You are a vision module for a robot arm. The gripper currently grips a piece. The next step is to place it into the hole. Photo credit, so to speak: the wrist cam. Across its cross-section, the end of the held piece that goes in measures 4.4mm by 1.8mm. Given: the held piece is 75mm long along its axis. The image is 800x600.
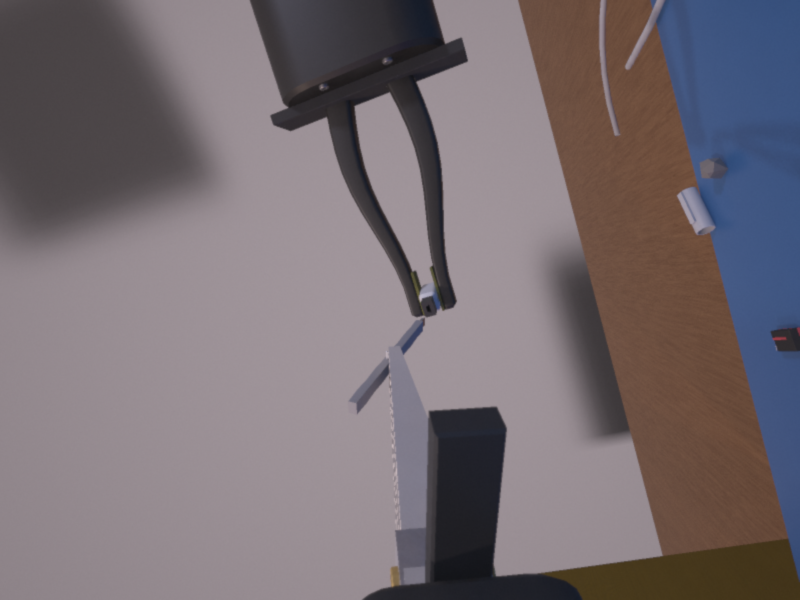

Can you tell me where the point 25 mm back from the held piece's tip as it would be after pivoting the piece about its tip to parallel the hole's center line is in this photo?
(418, 345)

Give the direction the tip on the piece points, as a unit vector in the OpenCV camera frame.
[0.38, -0.39, 0.84]

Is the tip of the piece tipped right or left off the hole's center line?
Right

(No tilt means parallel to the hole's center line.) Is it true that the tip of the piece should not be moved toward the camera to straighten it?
Yes

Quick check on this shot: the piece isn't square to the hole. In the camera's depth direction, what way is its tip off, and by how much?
Toward the camera, 3°

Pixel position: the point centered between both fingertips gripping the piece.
(394, 360)

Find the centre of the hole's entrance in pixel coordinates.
(428, 309)

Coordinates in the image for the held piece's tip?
(423, 320)

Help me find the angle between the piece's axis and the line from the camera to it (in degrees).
33°

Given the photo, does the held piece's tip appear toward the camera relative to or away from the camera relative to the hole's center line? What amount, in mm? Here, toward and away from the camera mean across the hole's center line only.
Toward, 1 mm

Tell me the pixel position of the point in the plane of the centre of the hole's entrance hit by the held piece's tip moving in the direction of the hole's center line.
(426, 307)

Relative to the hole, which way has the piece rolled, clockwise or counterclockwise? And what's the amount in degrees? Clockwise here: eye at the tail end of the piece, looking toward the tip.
Unclear from this view: probably between 25° clockwise and 6° counterclockwise. A closer look or another angle would help.

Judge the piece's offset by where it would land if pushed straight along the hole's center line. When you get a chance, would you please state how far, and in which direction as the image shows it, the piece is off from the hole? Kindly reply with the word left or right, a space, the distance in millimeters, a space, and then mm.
left 1 mm

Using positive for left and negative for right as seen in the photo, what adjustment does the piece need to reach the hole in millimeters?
-1 mm

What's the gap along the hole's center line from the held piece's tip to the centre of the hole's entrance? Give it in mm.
16 mm
